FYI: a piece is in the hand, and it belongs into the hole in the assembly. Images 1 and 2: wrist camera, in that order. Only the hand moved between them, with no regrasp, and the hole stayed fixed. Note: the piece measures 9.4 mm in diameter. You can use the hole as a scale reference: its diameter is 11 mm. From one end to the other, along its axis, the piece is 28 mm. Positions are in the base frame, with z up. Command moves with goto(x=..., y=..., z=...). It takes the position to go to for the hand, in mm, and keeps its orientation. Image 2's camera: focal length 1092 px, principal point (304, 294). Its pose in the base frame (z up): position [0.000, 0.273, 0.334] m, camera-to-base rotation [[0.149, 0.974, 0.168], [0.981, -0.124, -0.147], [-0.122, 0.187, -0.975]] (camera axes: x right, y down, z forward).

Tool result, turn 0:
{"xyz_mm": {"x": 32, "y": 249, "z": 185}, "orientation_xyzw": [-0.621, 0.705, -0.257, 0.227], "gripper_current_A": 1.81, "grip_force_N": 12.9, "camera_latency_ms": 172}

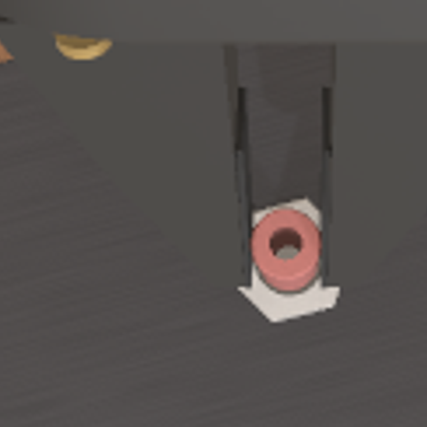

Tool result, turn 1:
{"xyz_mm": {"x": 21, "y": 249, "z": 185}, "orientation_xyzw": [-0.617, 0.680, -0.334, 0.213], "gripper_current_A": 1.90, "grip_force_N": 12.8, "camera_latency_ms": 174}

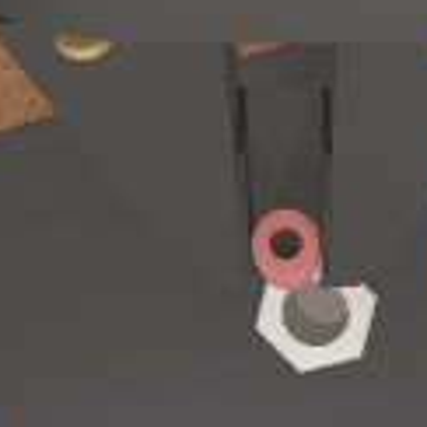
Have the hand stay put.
goto(x=21, y=249, z=185)

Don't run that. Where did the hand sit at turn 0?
{"x": 32, "y": 249, "z": 185}
